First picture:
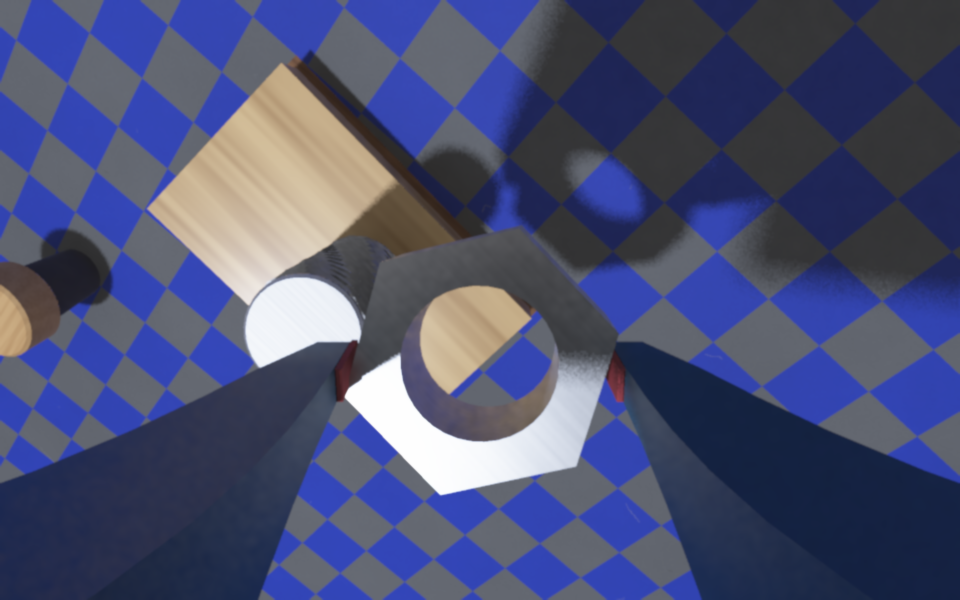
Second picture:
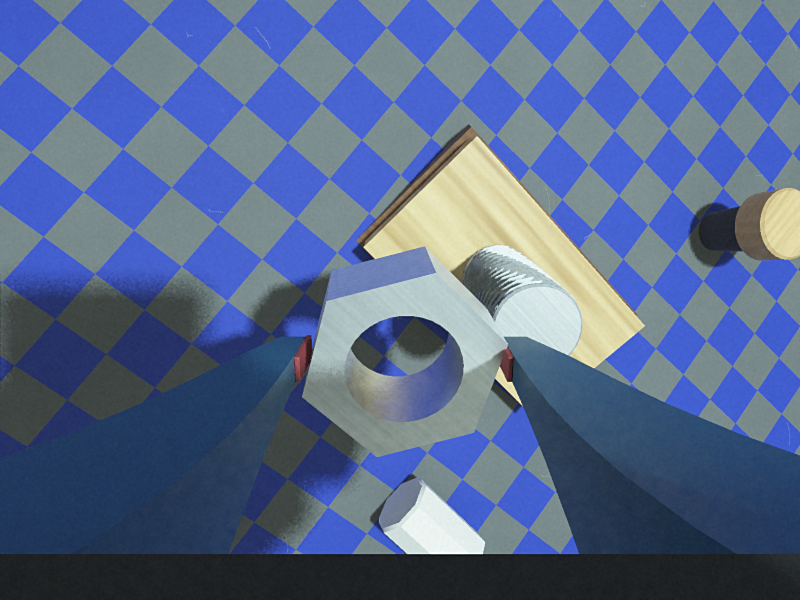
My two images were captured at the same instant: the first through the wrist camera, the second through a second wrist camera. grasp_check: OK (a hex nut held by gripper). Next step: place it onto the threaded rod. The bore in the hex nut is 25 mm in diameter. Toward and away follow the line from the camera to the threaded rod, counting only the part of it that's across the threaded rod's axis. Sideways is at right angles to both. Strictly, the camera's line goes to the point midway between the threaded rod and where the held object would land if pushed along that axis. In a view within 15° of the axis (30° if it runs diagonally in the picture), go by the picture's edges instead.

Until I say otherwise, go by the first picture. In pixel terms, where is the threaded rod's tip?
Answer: (303, 334)
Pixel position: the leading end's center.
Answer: (487, 340)
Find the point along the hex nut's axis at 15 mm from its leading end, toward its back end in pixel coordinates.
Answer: (481, 358)
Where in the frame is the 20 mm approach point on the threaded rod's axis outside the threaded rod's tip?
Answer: (270, 366)
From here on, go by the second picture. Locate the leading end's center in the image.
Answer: (398, 331)
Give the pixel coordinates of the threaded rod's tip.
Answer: (537, 328)
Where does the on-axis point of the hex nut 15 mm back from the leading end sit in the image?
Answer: (402, 359)
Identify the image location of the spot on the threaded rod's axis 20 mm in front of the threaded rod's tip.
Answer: (561, 359)
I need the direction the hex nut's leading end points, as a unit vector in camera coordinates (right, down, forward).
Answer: [-0.07, -0.36, 0.93]
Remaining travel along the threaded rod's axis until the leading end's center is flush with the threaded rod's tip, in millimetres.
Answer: 2.3 mm
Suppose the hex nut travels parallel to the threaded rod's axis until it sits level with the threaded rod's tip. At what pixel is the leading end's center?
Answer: (398, 328)
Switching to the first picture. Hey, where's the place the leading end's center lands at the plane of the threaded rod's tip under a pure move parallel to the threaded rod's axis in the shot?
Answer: (487, 337)
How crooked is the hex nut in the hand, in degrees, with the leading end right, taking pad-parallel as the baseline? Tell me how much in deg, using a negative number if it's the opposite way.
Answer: 4
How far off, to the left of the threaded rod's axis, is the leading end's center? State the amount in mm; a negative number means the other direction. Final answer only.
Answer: -30.9
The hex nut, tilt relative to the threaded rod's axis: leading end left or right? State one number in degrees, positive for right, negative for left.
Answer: 5
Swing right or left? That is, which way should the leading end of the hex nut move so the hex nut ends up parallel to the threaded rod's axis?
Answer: left
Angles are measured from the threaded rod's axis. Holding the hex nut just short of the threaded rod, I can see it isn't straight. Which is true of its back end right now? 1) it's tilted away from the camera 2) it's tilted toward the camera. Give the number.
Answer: 2
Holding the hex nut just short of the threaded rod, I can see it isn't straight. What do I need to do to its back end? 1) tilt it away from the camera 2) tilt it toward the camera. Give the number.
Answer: 1
